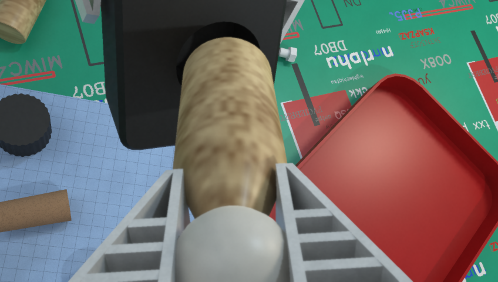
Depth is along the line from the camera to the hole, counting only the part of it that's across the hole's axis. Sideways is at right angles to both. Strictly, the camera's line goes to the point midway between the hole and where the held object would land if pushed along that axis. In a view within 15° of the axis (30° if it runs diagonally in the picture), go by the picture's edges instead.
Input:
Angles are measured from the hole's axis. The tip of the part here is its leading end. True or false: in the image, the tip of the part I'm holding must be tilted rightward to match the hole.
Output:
False
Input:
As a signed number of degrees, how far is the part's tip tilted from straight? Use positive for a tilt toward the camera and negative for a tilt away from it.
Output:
-9.9°
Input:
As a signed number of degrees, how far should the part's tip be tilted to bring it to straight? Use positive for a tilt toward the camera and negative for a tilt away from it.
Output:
+9.9°
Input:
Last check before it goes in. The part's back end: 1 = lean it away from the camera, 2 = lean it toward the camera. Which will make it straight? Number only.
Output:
1
